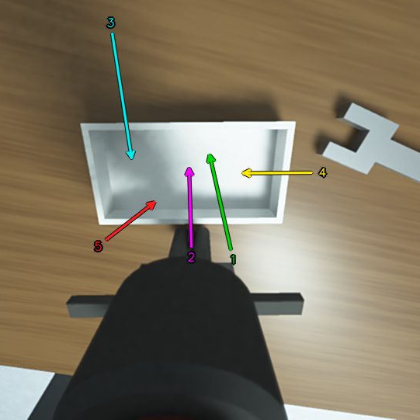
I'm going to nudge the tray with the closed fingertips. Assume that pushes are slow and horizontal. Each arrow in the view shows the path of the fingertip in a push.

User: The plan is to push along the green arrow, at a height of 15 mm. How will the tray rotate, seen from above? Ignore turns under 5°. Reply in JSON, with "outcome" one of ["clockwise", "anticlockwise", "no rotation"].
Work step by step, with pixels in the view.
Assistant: The push goes from [230, 249] to [209, 155].
In the view, it goes mostly up.
The center of mass is at [190, 172].
The push's line passes right of the center of mass.
Pushing up, right of the center of mass, turns it counterclockwise.
Answer: {"outcome": "anticlockwise"}
